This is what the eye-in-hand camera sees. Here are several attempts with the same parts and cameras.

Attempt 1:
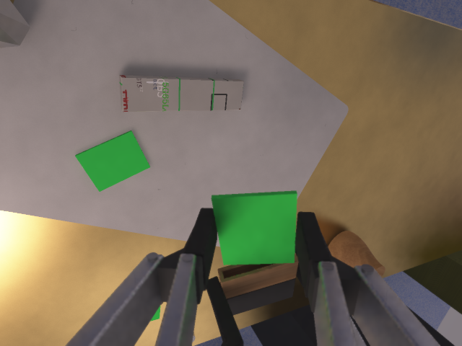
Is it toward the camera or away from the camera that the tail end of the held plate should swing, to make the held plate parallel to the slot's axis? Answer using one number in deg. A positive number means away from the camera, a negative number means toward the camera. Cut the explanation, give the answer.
-8
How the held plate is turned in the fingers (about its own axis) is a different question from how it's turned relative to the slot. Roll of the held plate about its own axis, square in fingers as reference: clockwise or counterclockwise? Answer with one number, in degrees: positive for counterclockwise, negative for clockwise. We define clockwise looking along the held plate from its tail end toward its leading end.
3
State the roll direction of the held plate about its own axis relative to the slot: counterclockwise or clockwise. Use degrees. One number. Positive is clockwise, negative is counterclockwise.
17
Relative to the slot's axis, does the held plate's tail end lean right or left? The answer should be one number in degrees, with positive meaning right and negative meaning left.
-2
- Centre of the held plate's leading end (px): (258, 262)
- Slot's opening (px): (258, 264)

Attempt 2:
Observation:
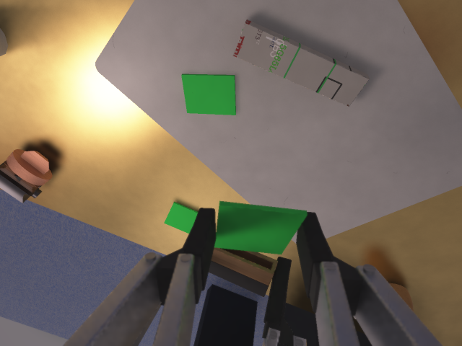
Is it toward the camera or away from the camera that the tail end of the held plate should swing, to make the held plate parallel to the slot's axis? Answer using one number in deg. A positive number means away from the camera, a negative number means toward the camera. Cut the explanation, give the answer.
1
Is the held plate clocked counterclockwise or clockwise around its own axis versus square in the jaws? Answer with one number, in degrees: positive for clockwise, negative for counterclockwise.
0
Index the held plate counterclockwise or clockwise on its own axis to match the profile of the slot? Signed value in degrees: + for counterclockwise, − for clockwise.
-19
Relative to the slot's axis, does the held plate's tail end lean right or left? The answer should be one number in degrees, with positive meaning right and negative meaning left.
4
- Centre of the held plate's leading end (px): (247, 249)
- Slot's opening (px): (239, 252)

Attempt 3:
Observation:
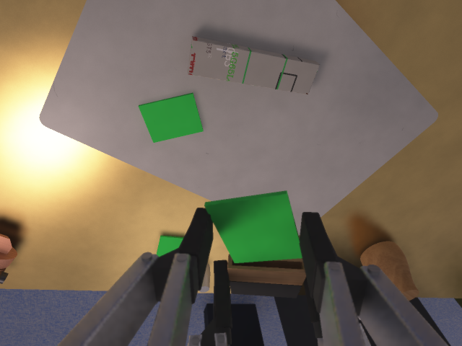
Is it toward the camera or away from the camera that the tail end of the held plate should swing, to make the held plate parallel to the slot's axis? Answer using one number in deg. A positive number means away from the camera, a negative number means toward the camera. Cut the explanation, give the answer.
-8
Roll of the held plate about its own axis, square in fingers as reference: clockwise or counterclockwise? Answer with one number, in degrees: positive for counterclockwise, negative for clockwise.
-1
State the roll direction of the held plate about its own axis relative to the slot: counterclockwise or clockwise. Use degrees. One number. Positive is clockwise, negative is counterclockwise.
0
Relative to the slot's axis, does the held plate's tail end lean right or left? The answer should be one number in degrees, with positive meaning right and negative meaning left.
-17
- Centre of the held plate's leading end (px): (268, 259)
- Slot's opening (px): (267, 263)

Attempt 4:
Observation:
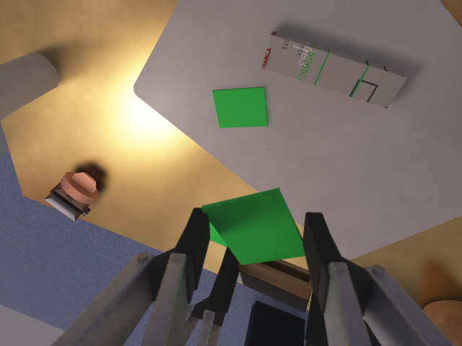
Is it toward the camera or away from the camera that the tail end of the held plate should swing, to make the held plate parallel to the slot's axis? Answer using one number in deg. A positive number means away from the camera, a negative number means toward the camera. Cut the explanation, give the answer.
-10
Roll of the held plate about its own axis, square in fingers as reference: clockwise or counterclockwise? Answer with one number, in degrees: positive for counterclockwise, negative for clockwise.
-2
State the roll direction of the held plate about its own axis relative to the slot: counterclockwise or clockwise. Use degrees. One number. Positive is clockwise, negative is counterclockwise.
-22
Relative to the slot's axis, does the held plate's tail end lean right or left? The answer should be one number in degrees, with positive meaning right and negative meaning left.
-19
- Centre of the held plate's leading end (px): (273, 258)
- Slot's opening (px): (274, 264)

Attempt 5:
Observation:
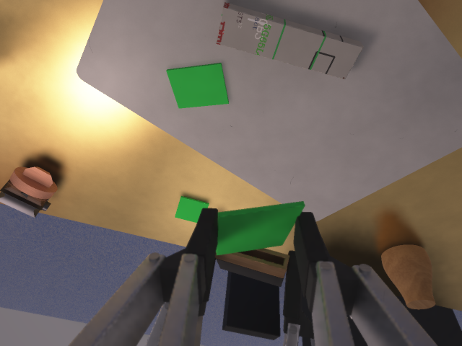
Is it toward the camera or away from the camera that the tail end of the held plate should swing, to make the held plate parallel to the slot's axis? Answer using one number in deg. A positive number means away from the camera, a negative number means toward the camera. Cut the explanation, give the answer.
-2
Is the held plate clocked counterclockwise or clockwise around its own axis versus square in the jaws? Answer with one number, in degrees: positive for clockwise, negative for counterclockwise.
-14
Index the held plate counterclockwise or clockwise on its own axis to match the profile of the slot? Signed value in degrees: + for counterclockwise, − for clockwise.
-28
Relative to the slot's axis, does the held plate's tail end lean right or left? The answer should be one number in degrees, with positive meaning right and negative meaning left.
8
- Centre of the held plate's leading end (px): (249, 248)
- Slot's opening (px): (249, 251)
